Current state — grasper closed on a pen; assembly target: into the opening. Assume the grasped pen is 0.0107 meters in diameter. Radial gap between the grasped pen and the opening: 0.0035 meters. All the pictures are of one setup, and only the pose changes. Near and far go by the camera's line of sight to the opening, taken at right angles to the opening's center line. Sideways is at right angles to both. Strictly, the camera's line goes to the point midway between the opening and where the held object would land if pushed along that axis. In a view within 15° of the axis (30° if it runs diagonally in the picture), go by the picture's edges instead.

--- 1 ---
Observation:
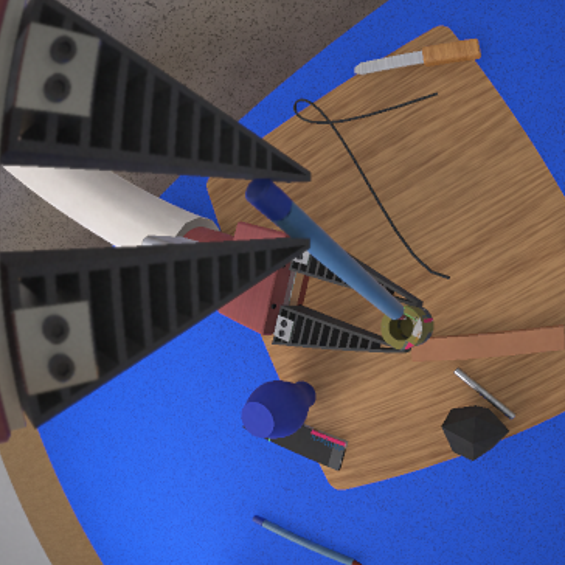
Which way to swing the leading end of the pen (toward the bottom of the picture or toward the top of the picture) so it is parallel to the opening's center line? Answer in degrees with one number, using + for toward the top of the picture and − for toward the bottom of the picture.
+19
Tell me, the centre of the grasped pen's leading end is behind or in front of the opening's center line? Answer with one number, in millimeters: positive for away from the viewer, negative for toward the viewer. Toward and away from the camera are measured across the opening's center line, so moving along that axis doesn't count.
-6.5
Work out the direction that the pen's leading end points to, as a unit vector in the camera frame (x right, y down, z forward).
[0.46, 0.50, 0.73]

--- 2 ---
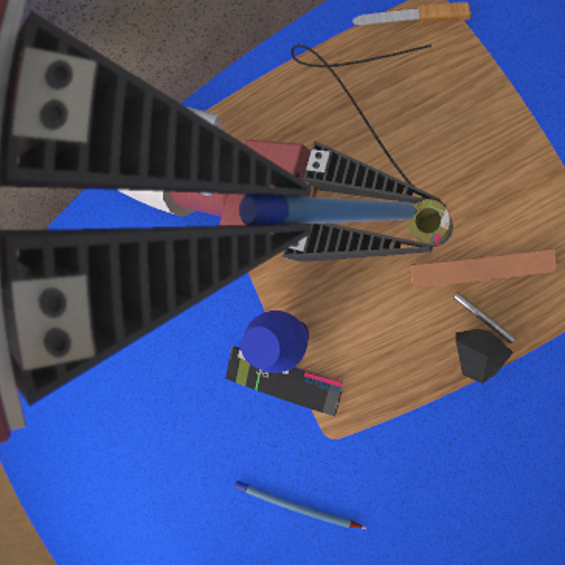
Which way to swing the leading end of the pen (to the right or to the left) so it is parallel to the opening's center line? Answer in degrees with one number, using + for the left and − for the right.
+11
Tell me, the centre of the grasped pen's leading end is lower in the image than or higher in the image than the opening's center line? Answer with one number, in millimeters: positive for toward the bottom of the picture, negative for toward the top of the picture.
-4.1
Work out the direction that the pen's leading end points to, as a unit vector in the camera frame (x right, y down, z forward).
[0.54, 0.00, 0.84]

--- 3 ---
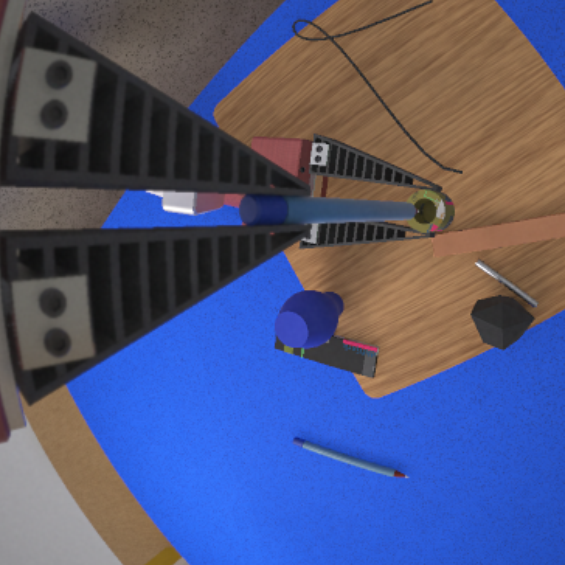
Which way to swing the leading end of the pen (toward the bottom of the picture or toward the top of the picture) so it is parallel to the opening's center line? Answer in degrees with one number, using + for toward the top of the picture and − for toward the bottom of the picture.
0
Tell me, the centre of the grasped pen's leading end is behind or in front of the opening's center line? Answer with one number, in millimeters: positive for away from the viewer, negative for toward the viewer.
0.0
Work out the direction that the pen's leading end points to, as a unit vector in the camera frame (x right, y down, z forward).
[0.54, 0.00, 0.84]

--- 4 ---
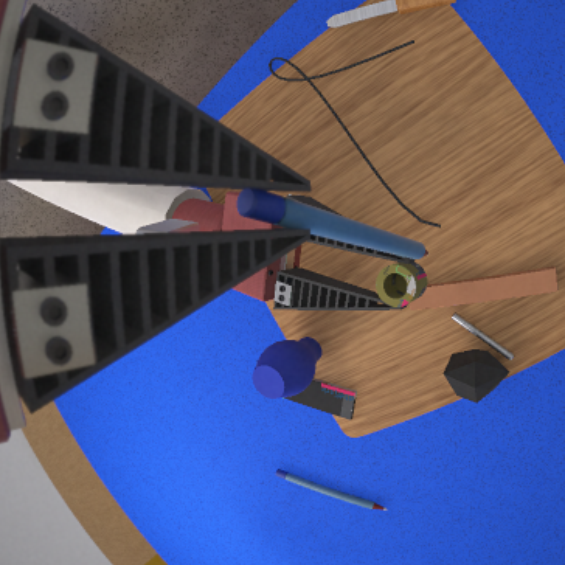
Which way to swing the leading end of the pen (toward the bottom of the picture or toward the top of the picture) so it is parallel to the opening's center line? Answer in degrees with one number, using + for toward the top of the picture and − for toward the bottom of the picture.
+13
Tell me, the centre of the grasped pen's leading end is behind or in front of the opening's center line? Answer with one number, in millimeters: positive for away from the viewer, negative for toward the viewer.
-30.3
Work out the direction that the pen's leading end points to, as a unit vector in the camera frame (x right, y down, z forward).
[0.59, 0.20, 0.78]
